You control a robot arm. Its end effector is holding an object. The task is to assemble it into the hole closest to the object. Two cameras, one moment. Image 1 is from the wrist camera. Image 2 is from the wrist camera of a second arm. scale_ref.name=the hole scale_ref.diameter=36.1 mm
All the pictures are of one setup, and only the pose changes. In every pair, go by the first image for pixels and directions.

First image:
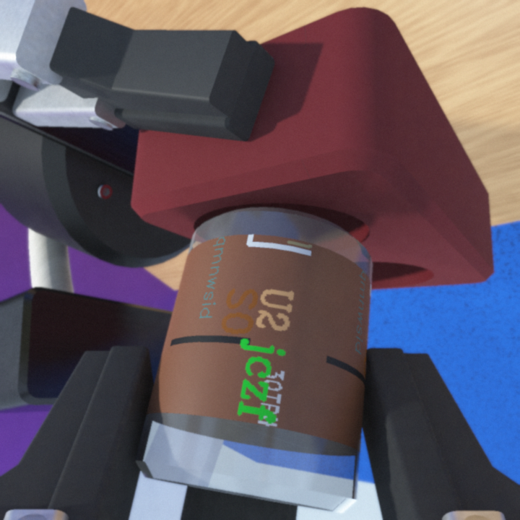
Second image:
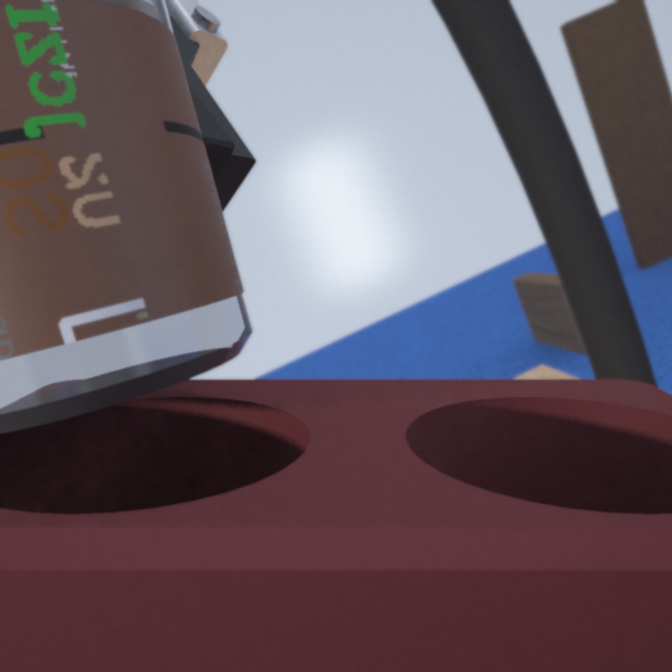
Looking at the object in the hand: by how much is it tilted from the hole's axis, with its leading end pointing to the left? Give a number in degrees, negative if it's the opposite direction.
-6
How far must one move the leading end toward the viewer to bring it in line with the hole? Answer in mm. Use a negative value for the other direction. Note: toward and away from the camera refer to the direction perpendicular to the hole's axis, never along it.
-5.8
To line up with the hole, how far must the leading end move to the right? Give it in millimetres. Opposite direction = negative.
-0.3
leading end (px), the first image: [281, 250]

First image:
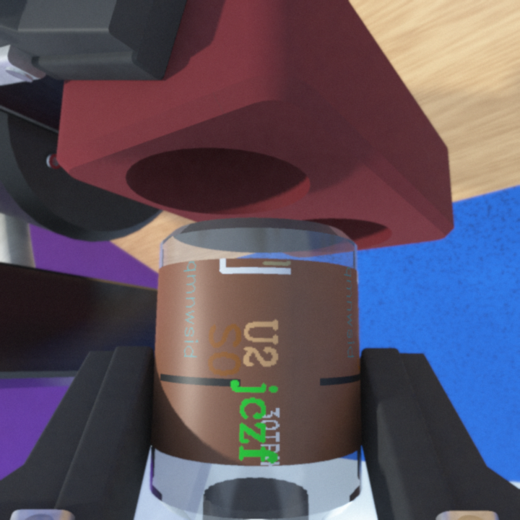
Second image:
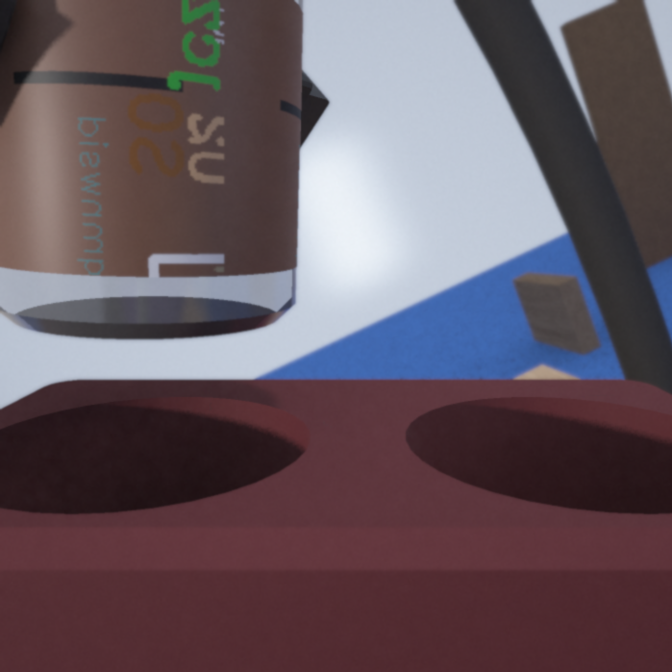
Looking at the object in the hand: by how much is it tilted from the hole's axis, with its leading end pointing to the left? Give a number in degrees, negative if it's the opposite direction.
0
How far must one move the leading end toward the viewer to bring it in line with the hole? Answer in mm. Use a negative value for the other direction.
-7.7
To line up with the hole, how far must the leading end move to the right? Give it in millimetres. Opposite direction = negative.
-7.6
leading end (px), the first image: [258, 238]

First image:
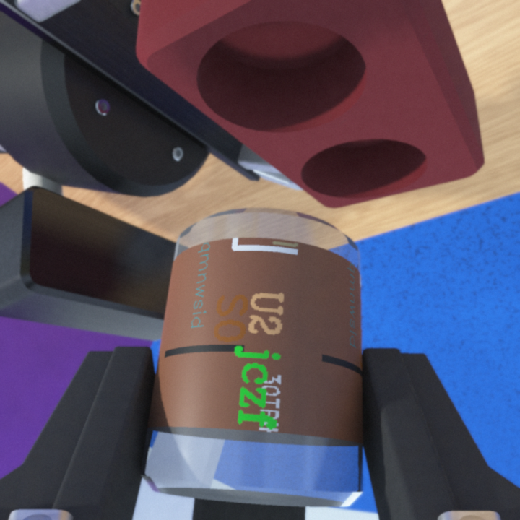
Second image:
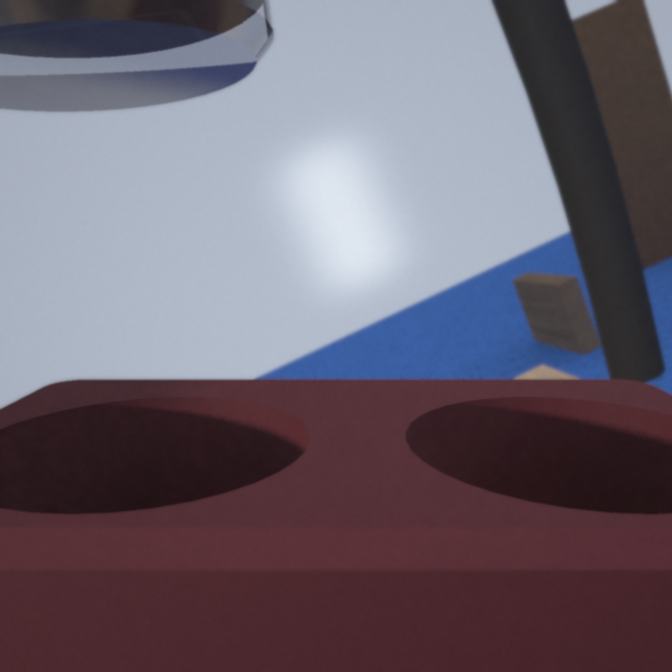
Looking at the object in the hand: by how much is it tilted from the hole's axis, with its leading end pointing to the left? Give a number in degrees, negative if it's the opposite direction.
-4
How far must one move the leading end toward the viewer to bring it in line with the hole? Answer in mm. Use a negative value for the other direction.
-0.3
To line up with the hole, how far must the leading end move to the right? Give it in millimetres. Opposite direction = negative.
2.7
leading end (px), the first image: [268, 247]

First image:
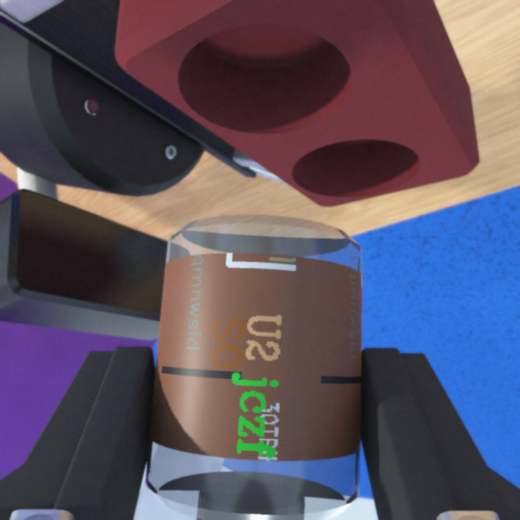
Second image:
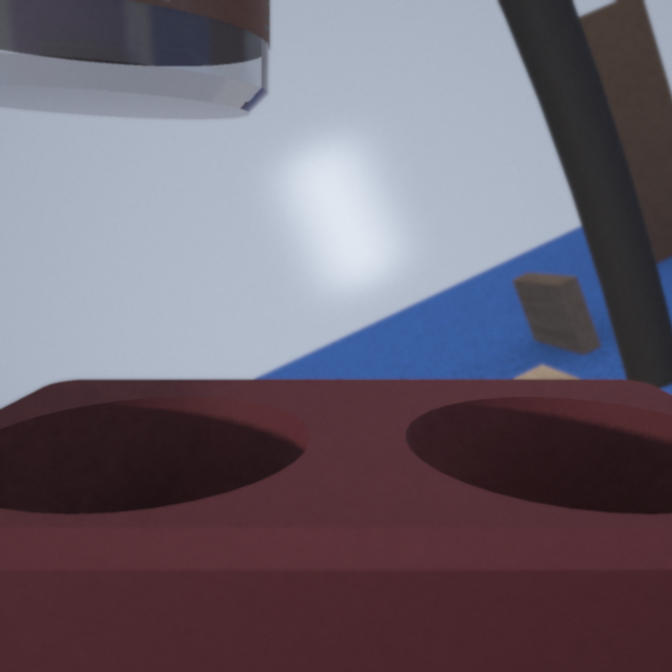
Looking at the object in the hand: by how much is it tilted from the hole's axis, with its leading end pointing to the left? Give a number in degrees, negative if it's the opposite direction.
-3
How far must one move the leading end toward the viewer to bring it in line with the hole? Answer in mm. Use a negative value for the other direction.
-4.1
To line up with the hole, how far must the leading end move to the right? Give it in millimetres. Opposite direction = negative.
-0.2
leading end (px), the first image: [265, 239]
